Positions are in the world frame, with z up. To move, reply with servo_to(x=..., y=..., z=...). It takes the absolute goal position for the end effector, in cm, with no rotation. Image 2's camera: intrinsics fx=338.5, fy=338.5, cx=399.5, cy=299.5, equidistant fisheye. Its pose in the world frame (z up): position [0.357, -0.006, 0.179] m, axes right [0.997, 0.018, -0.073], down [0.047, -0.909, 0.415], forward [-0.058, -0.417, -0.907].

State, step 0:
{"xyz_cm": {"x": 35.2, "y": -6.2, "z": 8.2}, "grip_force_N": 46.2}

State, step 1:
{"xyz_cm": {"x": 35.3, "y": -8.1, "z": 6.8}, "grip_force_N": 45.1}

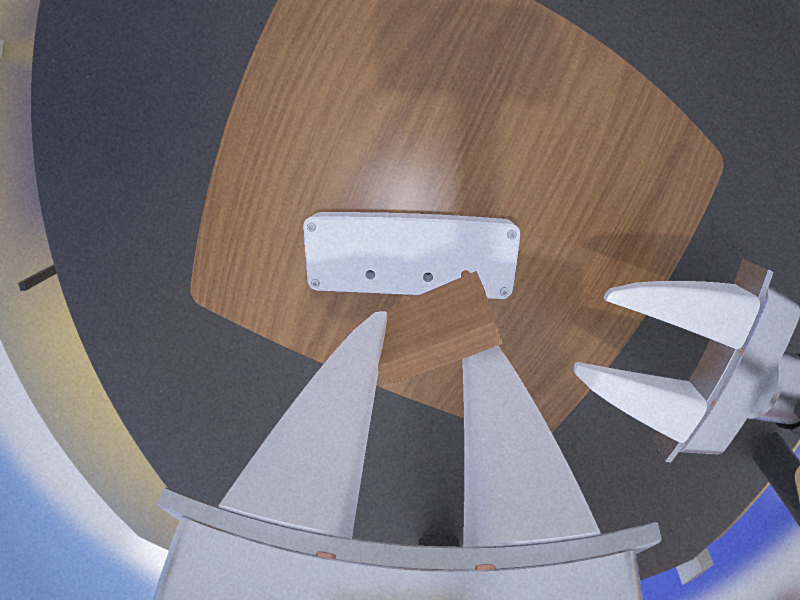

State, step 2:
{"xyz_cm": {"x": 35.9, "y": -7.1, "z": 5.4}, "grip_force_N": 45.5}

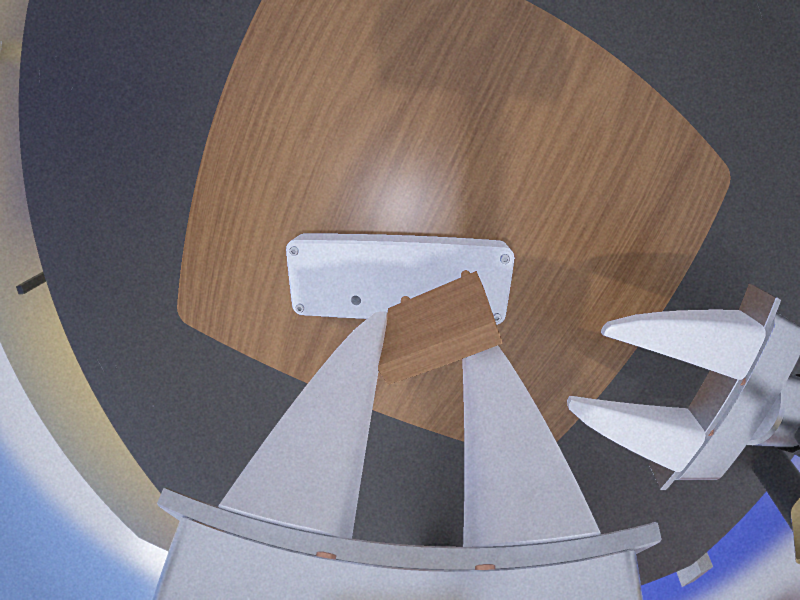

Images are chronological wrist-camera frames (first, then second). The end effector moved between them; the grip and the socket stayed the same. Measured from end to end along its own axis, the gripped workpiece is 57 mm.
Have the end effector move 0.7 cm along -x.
servo_to(x=35.2, y=-7.1, z=5.4)
